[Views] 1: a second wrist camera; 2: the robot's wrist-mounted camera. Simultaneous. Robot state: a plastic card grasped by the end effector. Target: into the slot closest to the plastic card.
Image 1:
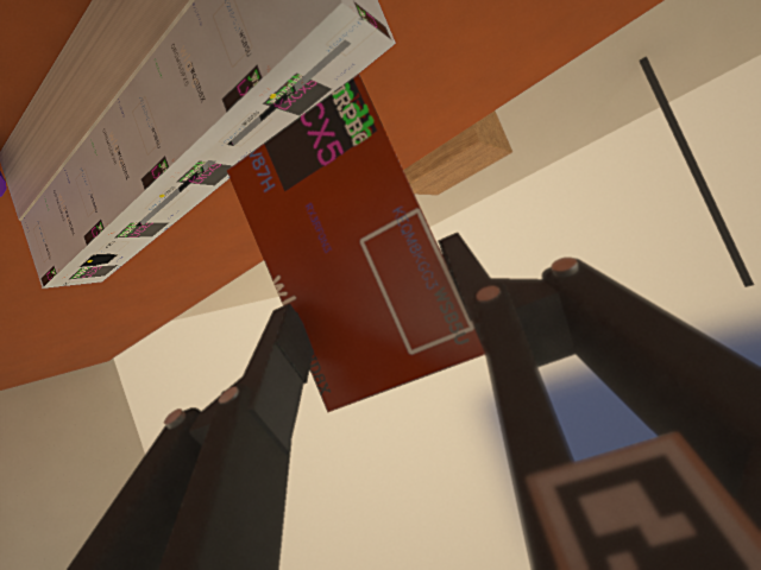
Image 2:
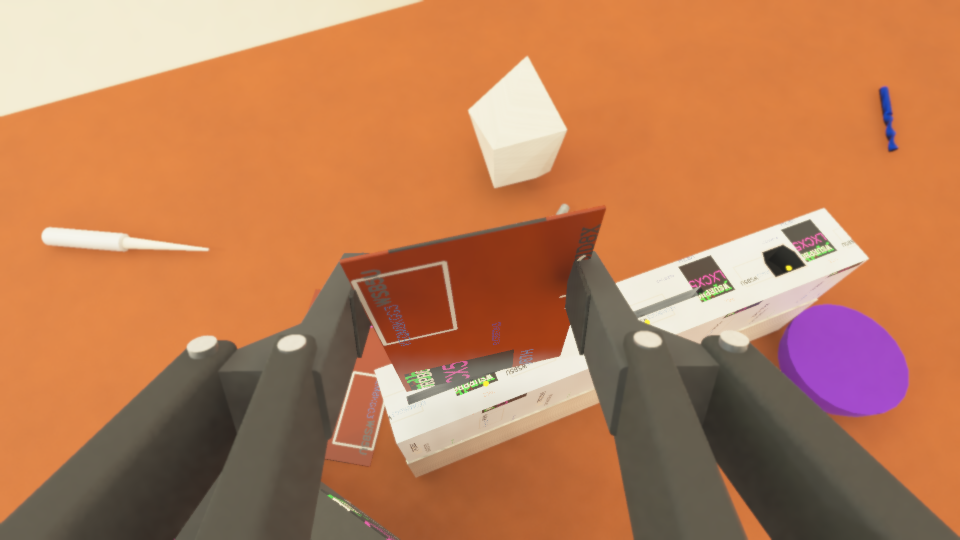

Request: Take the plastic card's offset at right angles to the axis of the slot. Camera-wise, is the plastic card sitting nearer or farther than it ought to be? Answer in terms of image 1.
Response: nearer

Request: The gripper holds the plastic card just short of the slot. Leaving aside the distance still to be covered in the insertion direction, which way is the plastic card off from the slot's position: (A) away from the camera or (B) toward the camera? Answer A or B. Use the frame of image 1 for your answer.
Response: B

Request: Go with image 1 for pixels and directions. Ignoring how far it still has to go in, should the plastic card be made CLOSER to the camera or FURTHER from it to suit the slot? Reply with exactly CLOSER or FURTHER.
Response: FURTHER

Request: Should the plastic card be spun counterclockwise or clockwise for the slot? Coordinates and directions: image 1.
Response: Counterclockwise

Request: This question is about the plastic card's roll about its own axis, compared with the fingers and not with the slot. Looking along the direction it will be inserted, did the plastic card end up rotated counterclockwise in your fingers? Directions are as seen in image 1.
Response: Yes

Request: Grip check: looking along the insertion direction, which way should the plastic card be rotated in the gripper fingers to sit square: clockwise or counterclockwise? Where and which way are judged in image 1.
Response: Clockwise

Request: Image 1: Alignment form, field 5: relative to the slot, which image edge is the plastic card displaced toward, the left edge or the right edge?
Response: Left edge

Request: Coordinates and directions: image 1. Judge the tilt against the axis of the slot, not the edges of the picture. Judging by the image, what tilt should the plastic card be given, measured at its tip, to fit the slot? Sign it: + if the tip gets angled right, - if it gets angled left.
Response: 2°
